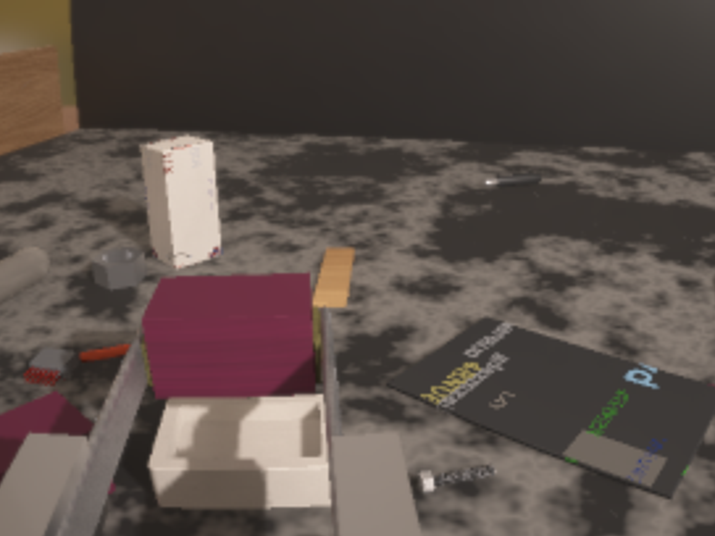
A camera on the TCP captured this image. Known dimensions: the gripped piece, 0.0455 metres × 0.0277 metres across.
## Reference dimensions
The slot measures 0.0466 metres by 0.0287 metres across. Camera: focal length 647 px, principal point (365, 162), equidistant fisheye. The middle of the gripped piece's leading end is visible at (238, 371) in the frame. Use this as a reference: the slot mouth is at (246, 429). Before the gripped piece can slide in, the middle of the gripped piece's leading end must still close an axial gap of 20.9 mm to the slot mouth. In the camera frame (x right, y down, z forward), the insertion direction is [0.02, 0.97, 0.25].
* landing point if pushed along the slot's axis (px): (245, 426)
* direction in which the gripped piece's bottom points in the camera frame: [0.02, 0.97, 0.25]
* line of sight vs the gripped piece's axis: 58 deg
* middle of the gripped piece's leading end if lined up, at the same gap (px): (238, 374)
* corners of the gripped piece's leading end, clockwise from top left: (172, 349), (314, 346), (316, 395), (155, 398)
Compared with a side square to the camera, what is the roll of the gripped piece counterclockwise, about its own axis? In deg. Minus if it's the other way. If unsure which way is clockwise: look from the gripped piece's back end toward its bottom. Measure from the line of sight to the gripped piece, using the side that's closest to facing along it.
-8
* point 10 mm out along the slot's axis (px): (242, 404)
